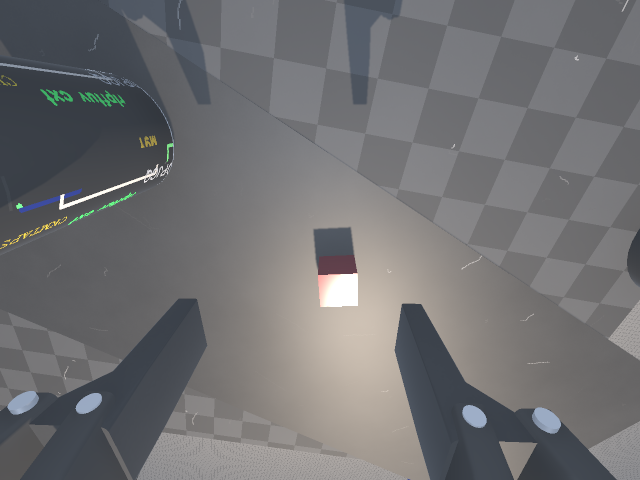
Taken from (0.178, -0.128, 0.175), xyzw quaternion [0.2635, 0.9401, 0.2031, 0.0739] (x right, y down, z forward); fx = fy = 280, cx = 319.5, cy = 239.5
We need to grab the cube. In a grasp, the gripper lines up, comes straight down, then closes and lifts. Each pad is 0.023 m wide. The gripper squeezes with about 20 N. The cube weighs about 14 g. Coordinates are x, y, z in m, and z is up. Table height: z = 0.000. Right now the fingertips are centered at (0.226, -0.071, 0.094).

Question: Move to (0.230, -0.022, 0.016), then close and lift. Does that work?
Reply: Yes

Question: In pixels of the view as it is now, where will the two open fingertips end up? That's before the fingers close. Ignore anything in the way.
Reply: (290, 296) and (396, 298)

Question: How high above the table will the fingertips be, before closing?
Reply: 0.016 m

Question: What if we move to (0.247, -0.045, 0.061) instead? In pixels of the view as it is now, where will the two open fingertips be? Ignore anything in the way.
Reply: (230, 330) and (367, 333)

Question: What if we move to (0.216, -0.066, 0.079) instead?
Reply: (243, 299) and (417, 303)

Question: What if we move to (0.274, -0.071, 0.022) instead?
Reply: (192, 276) and (304, 278)

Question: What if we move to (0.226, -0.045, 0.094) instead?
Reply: (245, 367) and (426, 372)

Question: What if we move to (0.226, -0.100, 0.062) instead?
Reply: (189, 230) and (353, 233)

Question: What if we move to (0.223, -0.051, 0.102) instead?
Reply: (235, 372) and (433, 378)

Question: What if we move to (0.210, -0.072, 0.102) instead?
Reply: (225, 322) and (445, 327)

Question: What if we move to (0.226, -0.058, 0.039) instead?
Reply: (257, 271) and (386, 274)
